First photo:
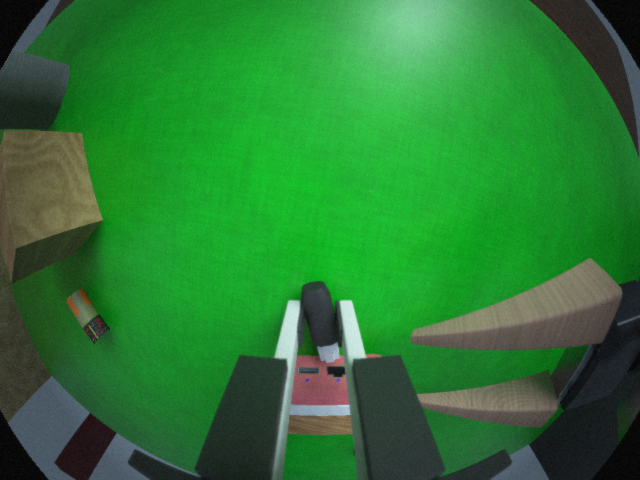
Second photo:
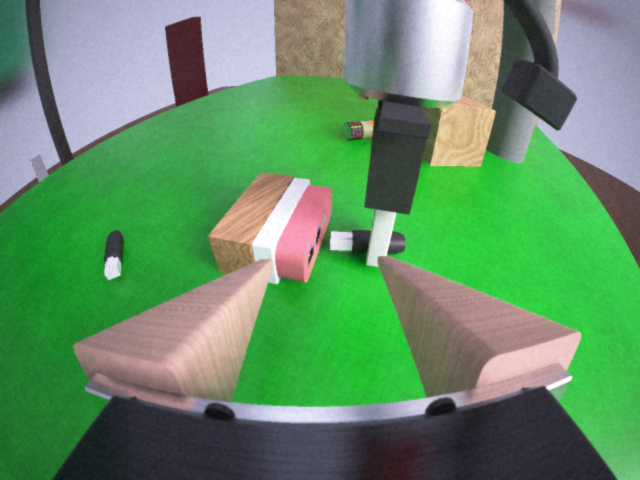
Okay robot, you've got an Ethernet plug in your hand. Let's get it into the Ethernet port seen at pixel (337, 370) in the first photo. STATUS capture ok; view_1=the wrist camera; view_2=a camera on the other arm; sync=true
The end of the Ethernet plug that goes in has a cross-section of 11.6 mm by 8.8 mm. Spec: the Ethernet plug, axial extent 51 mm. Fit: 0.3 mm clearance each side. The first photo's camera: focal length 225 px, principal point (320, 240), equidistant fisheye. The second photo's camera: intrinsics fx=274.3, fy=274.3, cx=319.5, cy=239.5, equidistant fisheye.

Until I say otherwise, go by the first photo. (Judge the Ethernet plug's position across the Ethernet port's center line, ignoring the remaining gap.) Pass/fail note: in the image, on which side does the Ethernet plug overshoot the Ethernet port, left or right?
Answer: Left

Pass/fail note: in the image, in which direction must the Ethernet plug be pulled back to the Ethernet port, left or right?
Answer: Right

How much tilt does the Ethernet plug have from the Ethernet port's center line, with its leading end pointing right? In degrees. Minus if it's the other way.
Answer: 11.1

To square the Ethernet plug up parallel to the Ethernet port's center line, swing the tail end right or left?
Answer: Right

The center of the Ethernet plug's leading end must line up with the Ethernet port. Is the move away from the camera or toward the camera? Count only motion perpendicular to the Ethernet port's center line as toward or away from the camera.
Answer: Toward

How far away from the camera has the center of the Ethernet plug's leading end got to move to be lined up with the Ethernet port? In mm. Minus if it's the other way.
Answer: -5.2
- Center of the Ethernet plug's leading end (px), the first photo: (330, 356)
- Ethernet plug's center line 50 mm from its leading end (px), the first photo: (313, 288)
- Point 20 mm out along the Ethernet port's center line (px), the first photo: (338, 347)
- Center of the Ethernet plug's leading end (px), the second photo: (330, 240)
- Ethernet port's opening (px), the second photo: (318, 236)
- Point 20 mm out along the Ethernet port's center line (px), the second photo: (347, 241)
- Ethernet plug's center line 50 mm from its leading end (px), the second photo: (401, 243)
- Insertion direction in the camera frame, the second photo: [-0.97, -0.16, 0.17]
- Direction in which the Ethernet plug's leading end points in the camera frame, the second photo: [-1.00, -0.03, 0.03]
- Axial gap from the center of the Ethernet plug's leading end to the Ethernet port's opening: 7.5 mm
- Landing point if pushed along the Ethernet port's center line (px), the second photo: (319, 238)
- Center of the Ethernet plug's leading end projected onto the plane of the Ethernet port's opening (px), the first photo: (329, 364)

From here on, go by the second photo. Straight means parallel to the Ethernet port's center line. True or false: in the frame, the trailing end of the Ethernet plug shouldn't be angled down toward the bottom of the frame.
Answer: False
